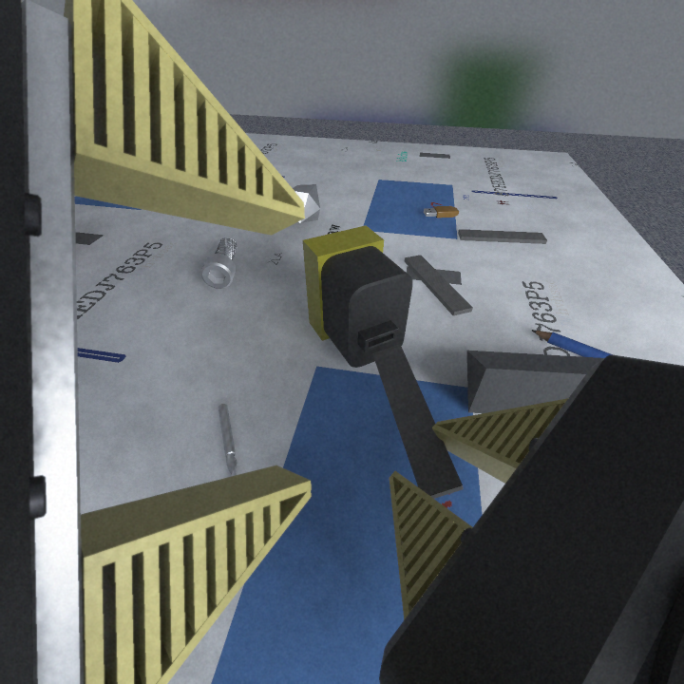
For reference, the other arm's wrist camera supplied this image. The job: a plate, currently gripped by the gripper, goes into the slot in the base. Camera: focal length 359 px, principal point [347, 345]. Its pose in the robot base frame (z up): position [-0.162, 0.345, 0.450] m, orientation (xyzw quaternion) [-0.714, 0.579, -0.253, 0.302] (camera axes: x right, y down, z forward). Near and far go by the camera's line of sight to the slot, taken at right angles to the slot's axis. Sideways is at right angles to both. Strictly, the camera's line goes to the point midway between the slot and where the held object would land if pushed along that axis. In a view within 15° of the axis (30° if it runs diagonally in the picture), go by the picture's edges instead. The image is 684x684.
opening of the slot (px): [381, 340]
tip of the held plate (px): [386, 350]
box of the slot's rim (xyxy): [369, 333, 394, 348]
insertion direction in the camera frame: [-0.47, -0.61, 0.64]
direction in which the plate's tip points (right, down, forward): [-0.18, -0.65, 0.74]
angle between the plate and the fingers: 35°
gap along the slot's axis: 8.6 mm
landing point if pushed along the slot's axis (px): [379, 341]
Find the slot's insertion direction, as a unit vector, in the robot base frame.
[0.77, 0.64, 0.00]
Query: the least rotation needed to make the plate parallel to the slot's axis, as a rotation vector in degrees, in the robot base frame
[1, -2, 18]
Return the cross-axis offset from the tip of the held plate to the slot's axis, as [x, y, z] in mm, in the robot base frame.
[1.3, -1.5, 0.0]
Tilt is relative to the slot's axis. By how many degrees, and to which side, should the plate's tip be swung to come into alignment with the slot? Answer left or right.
14 degrees, left
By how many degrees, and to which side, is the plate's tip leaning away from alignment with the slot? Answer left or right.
14 degrees, right
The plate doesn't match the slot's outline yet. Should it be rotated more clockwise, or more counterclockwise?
It should be rotated more clockwise.
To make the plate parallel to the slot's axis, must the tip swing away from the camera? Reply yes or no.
no
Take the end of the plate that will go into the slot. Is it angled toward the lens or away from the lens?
Away from the lens
